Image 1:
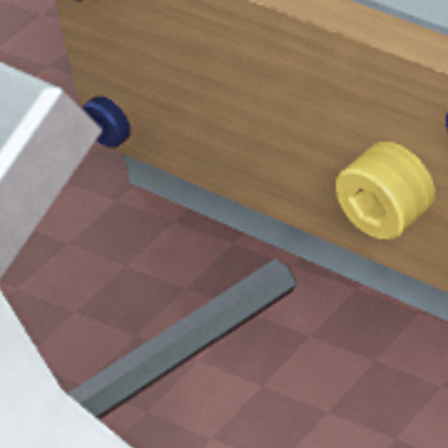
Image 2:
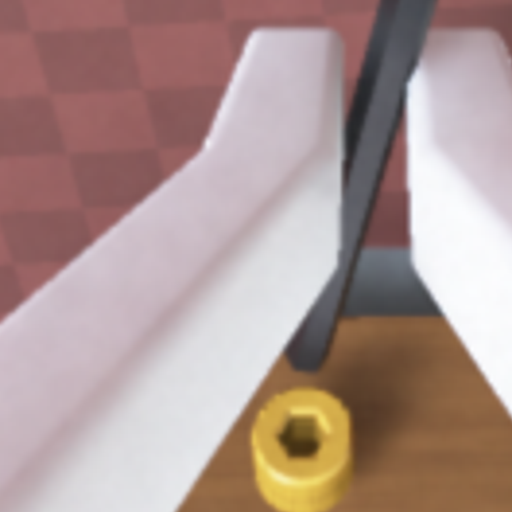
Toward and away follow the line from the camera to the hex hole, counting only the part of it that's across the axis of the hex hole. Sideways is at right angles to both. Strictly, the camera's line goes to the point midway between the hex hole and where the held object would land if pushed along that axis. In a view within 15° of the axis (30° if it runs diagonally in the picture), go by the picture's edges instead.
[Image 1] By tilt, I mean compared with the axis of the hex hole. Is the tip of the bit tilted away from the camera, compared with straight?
No
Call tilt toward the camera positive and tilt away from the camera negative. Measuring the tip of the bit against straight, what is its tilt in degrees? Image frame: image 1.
+7.8°
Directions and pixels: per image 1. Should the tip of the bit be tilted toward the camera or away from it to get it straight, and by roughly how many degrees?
Away from the camera, 7.8°
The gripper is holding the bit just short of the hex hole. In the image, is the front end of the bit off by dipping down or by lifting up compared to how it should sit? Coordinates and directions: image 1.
down
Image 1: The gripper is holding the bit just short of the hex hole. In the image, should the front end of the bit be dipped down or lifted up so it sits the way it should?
up
